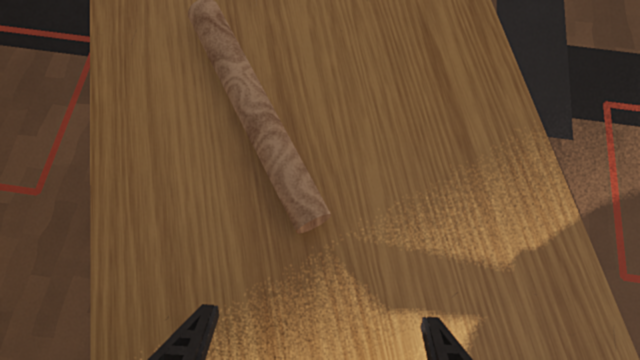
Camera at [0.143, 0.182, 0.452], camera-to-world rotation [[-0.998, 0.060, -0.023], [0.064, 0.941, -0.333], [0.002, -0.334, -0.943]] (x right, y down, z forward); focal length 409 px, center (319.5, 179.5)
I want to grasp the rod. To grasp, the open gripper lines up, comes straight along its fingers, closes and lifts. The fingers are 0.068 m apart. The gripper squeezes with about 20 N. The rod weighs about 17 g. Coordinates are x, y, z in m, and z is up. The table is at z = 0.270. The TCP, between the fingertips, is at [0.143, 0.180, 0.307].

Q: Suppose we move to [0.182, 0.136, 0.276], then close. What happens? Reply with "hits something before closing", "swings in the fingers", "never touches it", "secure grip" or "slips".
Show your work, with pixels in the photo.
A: Open fingertips: [147, 214] and [301, 222]
Their height above the table: 0.006 m
Way in: a finger hits the rod at [300, 227].
Answer: hits something before closing

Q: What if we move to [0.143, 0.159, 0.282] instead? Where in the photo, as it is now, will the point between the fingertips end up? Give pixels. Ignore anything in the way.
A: [316, 263]
